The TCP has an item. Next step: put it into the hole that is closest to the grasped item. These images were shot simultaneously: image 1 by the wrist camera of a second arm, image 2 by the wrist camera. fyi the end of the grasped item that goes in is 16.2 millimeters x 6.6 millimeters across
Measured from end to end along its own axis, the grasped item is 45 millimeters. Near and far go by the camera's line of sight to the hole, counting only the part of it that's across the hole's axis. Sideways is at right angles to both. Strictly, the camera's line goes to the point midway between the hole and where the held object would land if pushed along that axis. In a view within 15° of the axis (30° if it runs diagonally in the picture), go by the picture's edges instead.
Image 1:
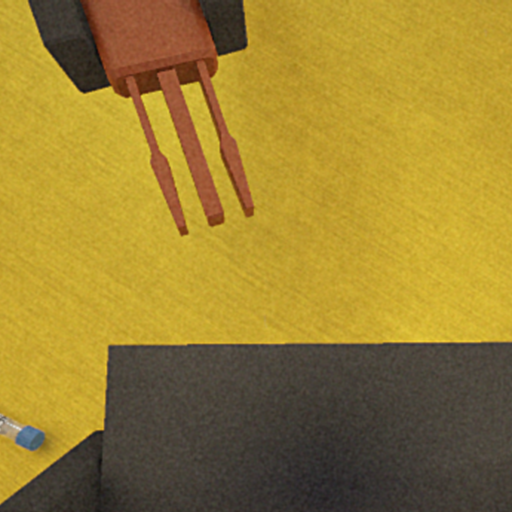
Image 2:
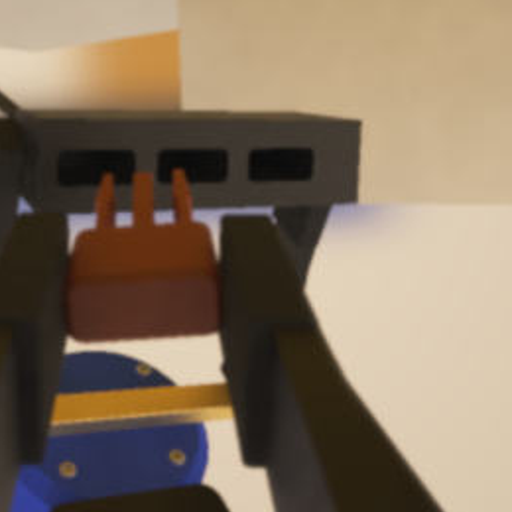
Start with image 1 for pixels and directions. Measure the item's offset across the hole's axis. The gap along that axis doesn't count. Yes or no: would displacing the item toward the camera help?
No
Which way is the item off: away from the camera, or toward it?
toward
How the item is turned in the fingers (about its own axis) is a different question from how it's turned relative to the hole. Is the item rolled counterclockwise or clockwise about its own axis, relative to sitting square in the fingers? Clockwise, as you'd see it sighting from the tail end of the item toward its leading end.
Counterclockwise
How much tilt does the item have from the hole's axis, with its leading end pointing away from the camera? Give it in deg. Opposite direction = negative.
+6.0
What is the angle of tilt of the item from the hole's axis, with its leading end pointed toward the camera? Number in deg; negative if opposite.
-6.0
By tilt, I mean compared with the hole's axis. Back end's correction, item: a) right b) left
a
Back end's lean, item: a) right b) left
b
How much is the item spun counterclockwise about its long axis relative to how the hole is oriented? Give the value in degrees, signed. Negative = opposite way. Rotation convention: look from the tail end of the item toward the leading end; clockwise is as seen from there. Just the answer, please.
+7.9
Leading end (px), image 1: (217, 221)
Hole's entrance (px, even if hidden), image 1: (201, 353)
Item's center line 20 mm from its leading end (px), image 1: (181, 119)
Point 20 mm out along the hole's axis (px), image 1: (204, 248)
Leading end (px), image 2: (144, 188)
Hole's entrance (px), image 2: (97, 167)
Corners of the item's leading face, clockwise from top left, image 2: (103, 174), (182, 168), (184, 202), (107, 207)
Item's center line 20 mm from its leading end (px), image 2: (144, 231)
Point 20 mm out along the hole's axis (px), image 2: (124, 182)
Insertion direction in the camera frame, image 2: [-0.31, -0.08, 0.95]
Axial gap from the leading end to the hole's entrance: 25.1 mm
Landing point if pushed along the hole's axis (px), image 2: (107, 168)
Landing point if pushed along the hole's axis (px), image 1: (214, 353)
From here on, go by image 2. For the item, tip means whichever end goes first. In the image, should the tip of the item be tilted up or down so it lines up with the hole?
down
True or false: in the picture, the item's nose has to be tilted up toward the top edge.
False
